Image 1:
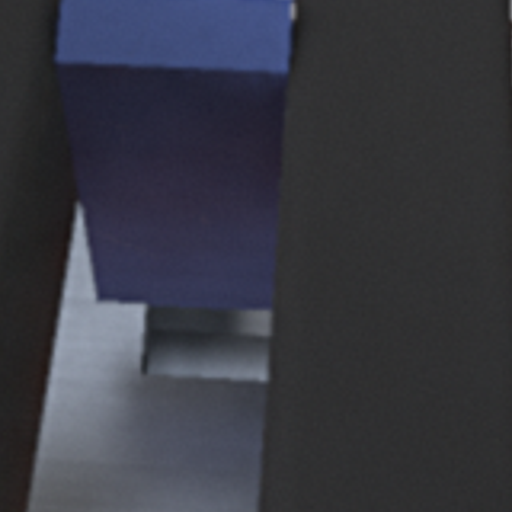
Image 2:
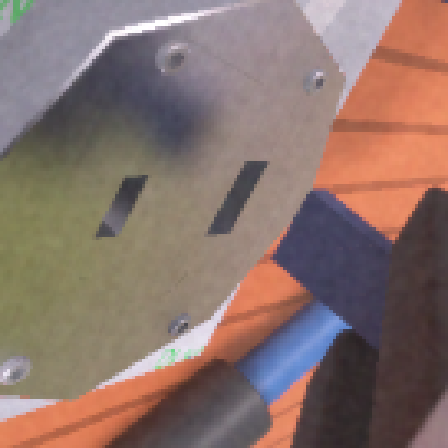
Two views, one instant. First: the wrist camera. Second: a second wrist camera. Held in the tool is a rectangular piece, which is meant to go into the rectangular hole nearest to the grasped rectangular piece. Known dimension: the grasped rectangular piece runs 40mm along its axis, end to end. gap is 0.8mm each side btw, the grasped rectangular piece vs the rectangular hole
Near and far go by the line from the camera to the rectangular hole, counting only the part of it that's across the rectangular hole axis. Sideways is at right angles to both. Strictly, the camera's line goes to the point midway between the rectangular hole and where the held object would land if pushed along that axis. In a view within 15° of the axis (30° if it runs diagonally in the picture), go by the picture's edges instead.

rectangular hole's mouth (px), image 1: (241, 337)
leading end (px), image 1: (192, 274)
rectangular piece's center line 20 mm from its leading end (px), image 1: (184, 164)
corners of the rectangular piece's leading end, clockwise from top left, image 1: (102, 237), (287, 247), (283, 311), (96, 302)
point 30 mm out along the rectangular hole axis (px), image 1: (236, 183)
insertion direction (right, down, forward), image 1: [0.06, 0.39, 0.92]
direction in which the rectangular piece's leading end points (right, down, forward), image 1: [0.06, 0.39, 0.92]
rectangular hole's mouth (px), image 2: (237, 198)
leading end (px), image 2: (298, 223)
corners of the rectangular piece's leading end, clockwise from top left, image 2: (309, 190), (326, 189), (287, 255), (270, 258)
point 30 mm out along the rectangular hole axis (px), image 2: (365, 306)
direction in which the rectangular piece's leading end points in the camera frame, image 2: [-0.76, -0.56, 0.33]
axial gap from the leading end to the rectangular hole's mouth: 12.3 mm
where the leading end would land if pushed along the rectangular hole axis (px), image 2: (247, 181)
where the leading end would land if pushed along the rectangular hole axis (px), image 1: (196, 332)
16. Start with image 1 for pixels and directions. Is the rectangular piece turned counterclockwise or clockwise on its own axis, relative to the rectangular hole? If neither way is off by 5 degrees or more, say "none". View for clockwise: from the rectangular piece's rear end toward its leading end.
none
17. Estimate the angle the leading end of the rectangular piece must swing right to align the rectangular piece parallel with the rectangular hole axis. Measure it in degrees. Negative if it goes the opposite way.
+0.1
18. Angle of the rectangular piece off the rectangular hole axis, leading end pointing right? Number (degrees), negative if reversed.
-0.1
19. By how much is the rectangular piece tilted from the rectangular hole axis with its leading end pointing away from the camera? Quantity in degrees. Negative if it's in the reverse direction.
0.0
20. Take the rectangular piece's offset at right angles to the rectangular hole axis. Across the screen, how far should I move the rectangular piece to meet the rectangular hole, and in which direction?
3.5 mm to the right
